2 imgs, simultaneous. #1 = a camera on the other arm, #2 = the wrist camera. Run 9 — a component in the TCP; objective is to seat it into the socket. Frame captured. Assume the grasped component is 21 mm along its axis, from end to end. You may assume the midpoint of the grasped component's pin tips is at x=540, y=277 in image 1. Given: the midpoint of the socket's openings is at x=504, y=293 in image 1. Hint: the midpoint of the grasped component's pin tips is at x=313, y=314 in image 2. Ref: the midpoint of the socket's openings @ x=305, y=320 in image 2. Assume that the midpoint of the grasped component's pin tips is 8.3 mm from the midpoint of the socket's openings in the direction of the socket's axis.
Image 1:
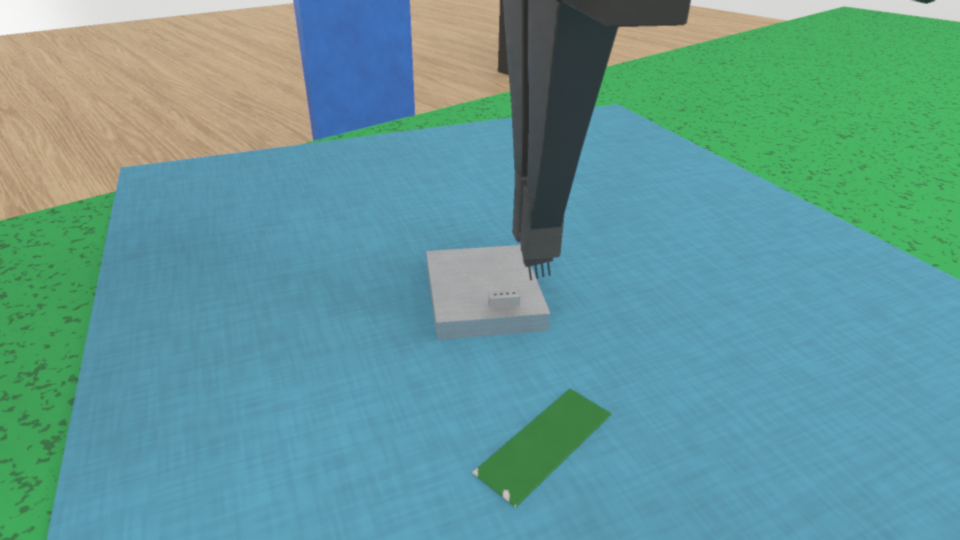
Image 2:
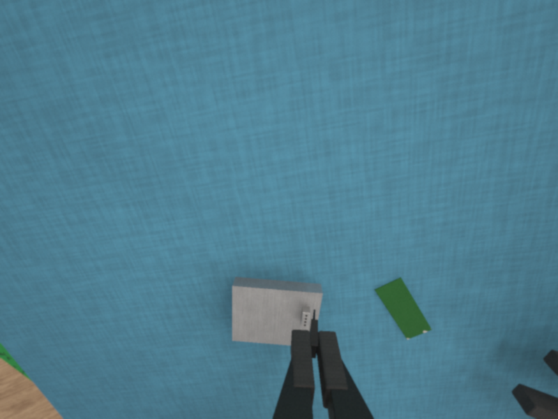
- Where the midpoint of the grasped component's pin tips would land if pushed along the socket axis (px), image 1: x=538, y=294
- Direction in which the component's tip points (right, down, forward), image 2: [0.14, -0.51, 0.85]
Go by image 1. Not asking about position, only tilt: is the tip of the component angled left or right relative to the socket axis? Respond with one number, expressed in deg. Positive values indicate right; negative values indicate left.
10
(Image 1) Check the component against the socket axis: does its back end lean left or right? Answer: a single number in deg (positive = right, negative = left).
-10
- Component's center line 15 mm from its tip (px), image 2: x=313, y=340
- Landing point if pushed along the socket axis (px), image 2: x=312, y=303
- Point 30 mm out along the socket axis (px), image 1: x=507, y=228
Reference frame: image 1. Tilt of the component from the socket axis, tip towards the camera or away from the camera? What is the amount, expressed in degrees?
3 deg towards
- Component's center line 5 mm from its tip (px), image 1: x=538, y=266
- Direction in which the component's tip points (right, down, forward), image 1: [0.16, 0.87, 0.47]
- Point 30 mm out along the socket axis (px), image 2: x=309, y=369
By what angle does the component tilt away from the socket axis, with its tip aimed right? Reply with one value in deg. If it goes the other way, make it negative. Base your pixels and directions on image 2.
7
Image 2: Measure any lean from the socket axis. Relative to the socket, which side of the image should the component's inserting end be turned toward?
Left
